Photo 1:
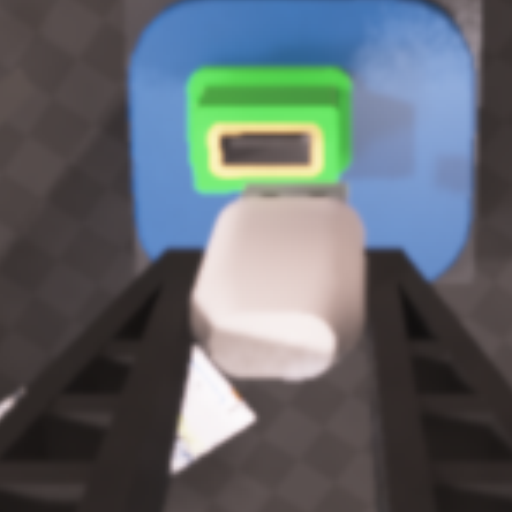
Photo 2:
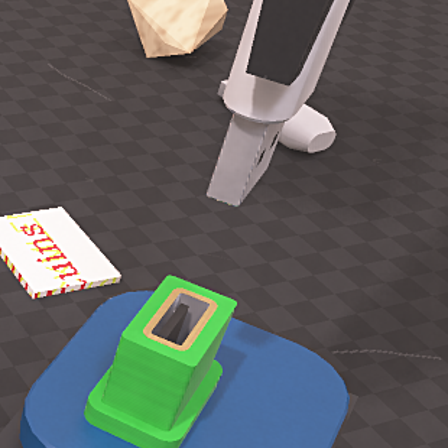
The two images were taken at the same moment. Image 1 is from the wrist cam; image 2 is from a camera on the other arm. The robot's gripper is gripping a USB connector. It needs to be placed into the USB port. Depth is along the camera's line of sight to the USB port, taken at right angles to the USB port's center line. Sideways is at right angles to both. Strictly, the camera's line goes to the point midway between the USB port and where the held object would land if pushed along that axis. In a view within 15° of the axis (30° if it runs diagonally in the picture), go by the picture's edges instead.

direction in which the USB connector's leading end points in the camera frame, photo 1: [0.03, -0.27, 0.96]
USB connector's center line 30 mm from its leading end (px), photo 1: [279, 301]
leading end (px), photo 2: [236, 182]
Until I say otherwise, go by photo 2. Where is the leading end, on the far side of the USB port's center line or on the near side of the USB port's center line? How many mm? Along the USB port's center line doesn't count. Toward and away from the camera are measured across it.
far side, 4.4 mm
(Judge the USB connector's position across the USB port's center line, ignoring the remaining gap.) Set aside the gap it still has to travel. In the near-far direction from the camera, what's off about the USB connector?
It's too far from the camera.
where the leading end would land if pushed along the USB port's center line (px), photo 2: [191, 303]
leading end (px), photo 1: [296, 199]
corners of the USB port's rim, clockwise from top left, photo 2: [180, 292], [210, 304], [181, 346], [149, 333]
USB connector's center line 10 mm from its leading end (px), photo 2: [262, 111]
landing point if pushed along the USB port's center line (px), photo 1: [300, 149]
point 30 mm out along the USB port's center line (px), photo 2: [251, 125]
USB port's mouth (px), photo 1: [265, 149]
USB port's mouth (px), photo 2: [180, 318]
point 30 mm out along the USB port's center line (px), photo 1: [253, 228]
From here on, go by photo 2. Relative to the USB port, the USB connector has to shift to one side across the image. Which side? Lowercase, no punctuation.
left
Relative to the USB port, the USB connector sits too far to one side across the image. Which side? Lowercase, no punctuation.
right
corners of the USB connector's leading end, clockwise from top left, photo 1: [244, 180], [348, 181], [348, 218], [245, 217]
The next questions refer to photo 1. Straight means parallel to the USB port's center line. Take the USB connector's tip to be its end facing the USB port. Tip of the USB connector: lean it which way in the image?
Left
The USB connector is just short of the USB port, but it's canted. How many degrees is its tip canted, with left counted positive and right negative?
-2°
